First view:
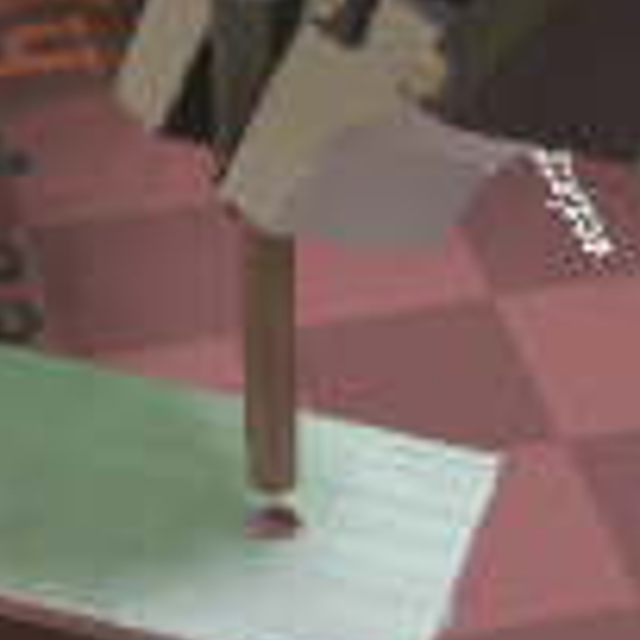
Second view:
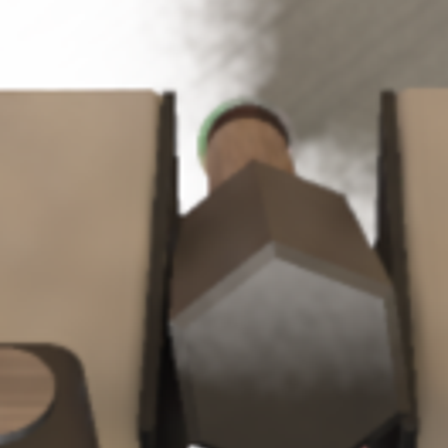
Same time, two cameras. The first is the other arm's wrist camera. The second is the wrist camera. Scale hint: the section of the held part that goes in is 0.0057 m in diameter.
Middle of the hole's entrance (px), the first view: (272, 518)
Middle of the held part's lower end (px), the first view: (273, 482)
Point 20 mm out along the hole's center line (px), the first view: (274, 385)
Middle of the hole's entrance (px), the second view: (247, 147)
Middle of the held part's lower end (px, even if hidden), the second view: (247, 159)
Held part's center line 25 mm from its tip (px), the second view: (258, 212)
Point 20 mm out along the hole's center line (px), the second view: (242, 190)
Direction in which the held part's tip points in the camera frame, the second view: [-0.06, -0.16, 0.99]
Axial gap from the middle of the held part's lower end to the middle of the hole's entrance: 0.55 cm
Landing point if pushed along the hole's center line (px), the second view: (248, 148)
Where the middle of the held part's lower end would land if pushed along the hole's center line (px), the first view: (272, 518)
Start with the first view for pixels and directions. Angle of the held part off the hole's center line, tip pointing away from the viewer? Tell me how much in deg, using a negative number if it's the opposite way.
-1.4
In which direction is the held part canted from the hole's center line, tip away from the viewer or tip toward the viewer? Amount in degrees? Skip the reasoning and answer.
1.4° toward
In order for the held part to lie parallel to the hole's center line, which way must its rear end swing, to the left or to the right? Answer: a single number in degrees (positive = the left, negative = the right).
-2.1
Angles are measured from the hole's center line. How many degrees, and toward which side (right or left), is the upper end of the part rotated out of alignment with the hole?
2.1° to the left
